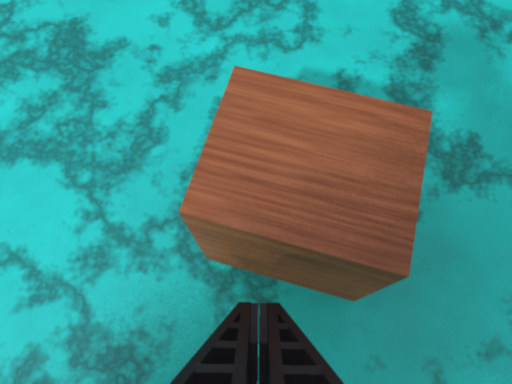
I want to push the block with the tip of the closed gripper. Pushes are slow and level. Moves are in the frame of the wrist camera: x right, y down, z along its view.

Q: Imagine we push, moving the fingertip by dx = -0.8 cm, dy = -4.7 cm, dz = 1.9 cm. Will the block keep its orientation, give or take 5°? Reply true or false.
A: false

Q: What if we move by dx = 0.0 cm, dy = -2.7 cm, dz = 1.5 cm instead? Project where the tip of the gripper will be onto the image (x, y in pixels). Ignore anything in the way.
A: (258, 233)

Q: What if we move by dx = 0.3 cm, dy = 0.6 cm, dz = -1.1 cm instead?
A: (271, 361)

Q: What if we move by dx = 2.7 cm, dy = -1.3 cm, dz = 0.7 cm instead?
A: (341, 278)

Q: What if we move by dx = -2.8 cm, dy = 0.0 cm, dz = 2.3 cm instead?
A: (182, 305)

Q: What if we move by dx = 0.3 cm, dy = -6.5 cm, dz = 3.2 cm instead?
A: (265, 129)
